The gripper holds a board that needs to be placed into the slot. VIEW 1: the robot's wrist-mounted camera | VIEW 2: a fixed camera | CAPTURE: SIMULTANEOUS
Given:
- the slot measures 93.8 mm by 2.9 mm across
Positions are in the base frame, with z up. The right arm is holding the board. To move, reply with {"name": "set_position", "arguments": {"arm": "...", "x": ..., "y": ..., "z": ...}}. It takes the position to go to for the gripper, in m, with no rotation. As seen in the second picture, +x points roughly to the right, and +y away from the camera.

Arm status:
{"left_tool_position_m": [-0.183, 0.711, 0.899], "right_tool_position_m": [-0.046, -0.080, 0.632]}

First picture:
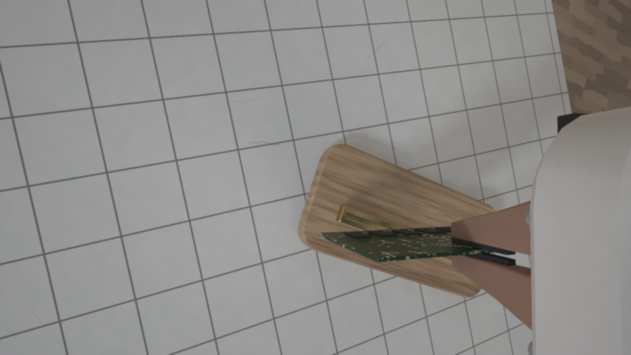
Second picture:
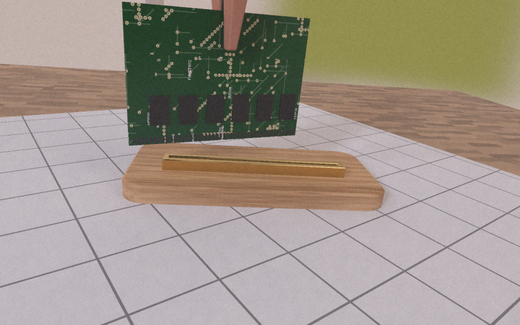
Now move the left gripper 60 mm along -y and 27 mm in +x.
{"name": "set_position", "arguments": {"arm": "left", "x": -0.156, "y": 0.651, "z": 0.899}}
